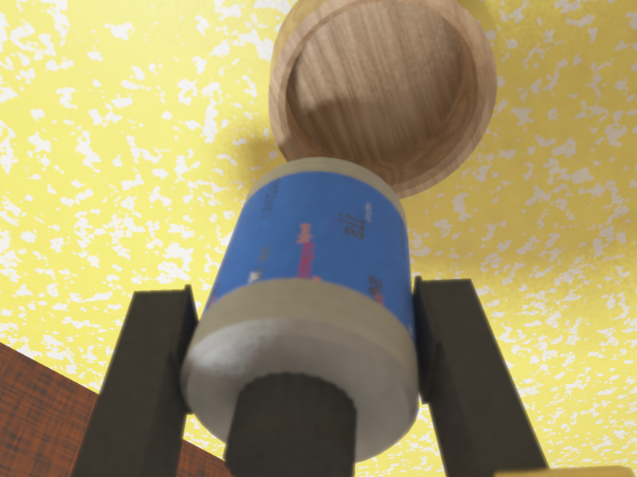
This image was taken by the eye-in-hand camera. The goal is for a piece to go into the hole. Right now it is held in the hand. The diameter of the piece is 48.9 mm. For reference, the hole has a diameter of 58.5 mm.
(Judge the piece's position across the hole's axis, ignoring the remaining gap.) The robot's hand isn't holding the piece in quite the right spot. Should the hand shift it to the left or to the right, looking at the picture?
It should shift it to the right.
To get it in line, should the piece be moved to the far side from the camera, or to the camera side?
To the camera side, 23.0 mm.
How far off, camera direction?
23.0 mm too far from the camera.
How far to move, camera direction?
23.0 mm toward the camera.
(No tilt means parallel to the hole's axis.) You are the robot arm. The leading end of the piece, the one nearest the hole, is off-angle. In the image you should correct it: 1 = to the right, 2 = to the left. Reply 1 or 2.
2
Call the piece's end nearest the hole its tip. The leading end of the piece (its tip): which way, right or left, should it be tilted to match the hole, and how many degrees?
Left, 8°
